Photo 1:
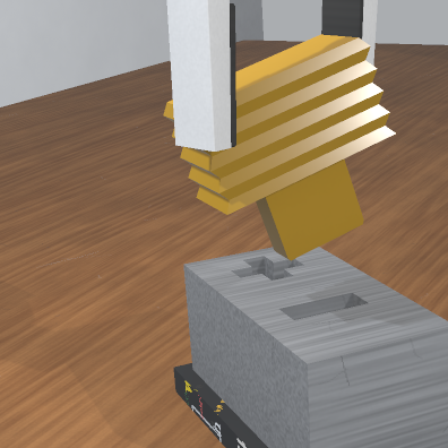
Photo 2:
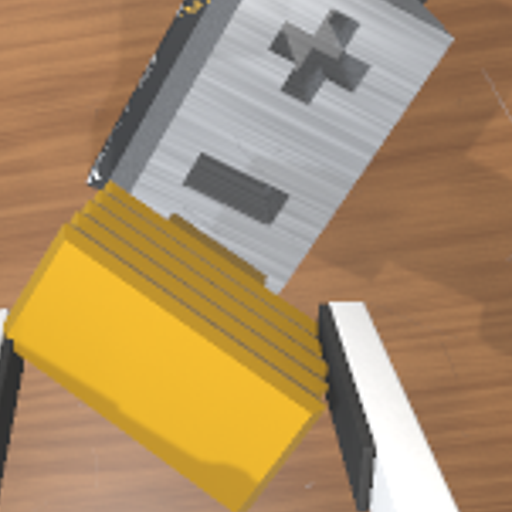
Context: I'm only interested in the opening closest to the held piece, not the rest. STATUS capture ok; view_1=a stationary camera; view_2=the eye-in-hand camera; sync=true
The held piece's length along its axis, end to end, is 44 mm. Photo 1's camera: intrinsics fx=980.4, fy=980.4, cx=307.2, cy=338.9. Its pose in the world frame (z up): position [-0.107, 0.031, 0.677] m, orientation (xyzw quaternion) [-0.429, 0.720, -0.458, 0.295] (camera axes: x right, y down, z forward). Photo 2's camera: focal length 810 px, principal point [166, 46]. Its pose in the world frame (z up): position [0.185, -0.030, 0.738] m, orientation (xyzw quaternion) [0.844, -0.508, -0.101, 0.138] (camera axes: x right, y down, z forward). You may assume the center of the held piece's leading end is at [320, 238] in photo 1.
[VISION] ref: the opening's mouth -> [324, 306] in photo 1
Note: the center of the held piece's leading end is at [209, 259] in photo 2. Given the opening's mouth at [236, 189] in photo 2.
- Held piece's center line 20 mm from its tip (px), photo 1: [294, 166]
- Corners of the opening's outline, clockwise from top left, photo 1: [278, 308], [352, 292], [369, 303], [294, 320]
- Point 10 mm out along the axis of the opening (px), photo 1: [323, 271]
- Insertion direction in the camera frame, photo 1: [0.03, 0.91, 0.41]
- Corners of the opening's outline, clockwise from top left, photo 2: [201, 151], [290, 195], [269, 226], [181, 184]
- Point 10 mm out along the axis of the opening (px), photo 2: [238, 213]
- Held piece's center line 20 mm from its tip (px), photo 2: [186, 303]
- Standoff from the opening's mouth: 21 mm
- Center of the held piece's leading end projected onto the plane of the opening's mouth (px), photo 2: [207, 204]
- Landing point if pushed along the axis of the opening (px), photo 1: [322, 316]
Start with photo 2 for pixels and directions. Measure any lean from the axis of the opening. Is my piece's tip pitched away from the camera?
Yes.
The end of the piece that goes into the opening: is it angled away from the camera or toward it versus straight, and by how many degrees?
Away from the camera, 12°
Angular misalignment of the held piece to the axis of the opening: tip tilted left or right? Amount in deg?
12° right
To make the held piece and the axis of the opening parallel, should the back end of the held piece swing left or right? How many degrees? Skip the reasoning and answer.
12° right
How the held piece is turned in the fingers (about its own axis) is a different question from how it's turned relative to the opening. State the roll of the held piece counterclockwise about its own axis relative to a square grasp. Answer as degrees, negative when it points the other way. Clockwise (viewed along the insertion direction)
-32
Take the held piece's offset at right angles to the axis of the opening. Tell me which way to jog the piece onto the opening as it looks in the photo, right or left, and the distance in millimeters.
Right, 7 millimeters
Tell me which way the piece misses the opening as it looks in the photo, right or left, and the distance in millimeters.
Left, 7 millimeters
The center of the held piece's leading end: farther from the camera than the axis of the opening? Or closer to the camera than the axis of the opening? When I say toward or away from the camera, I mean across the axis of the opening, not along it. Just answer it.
Farther
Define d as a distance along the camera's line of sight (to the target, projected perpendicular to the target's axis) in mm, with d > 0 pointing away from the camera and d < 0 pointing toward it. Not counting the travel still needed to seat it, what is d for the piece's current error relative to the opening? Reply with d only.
3
